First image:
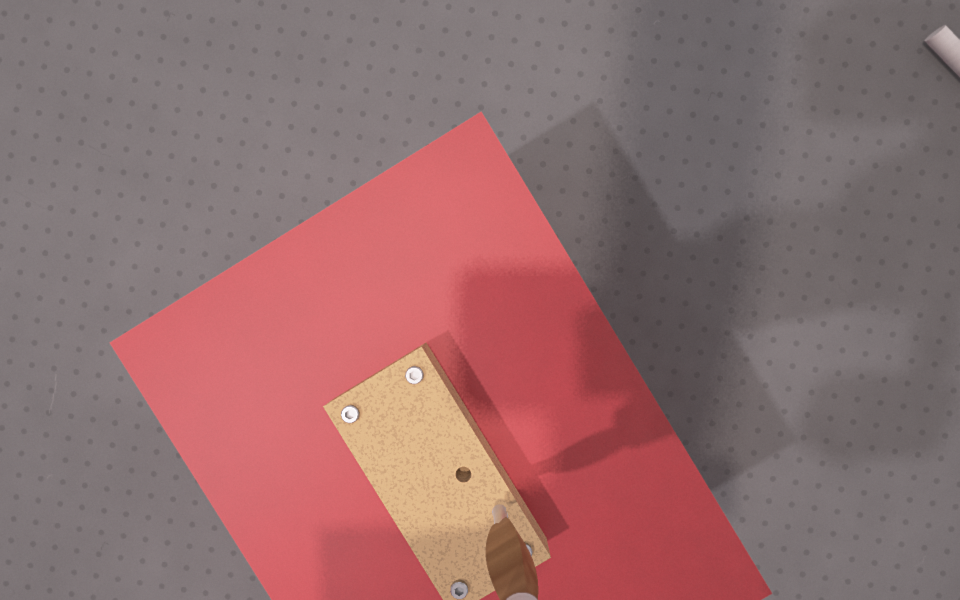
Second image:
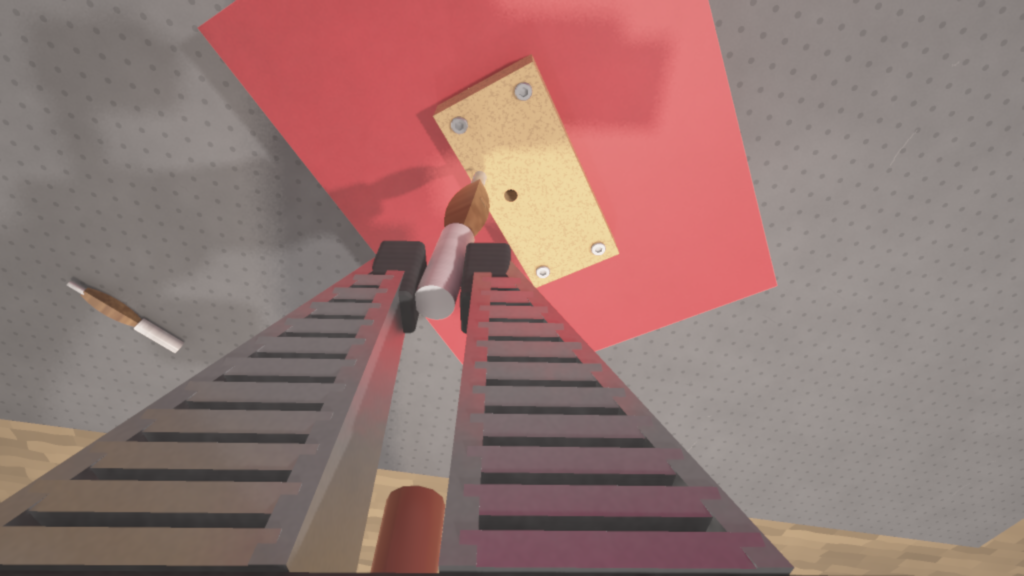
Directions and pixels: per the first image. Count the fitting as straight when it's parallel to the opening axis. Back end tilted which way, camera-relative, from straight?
Away from the camera.

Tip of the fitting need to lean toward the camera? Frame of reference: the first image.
No

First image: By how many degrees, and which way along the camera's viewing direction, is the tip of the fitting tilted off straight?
2° toward the camera

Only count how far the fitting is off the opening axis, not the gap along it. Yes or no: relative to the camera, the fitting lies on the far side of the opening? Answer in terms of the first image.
Yes

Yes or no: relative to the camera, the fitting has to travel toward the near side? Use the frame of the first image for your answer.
Yes

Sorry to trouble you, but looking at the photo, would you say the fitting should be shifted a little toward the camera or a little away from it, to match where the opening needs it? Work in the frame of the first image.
toward

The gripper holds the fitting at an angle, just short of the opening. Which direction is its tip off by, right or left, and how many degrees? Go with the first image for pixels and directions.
Left, 5 degrees

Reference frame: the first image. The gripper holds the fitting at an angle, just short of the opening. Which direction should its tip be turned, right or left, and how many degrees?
Right, 5 degrees

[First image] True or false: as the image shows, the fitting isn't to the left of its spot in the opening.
True
